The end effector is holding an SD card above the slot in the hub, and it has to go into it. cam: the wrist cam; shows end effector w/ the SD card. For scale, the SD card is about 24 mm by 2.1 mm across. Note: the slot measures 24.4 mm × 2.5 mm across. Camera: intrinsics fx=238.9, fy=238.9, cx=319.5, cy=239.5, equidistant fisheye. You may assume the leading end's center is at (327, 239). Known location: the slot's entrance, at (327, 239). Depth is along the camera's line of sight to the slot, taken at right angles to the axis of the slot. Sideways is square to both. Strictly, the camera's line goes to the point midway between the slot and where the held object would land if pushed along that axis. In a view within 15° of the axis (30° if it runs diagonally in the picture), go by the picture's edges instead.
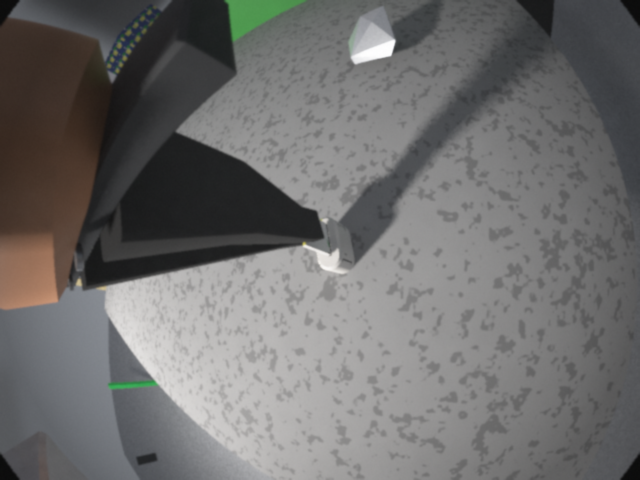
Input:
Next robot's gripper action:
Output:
It's lined up and straight, so push it straight in.
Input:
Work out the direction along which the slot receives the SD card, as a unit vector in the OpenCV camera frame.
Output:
[0.49, 0.22, 0.84]
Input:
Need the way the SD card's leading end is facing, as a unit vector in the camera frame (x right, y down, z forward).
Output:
[0.49, 0.22, 0.84]
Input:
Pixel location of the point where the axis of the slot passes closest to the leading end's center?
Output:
(326, 239)
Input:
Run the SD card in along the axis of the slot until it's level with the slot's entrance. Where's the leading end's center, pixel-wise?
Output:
(327, 239)
